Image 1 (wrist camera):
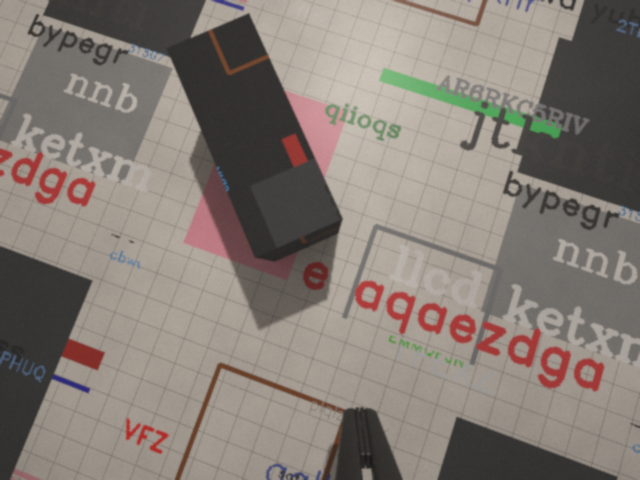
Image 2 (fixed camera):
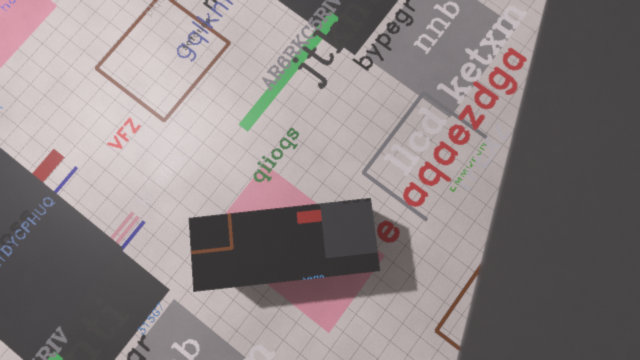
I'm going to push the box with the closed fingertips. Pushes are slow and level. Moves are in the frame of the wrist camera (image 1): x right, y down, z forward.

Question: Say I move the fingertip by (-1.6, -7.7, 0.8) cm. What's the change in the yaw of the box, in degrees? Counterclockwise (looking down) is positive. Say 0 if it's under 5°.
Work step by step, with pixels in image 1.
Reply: The push goes from (359, 413) to (310, 172).
In image 1, it goes mostly up.
The center of mass is at (263, 153). Projected to the push's height, it's at (255, 137).
The push's line passes right of the center of mass.
Pushing up, right of the center of mass, turns it counterclockwise.
Answer: 10
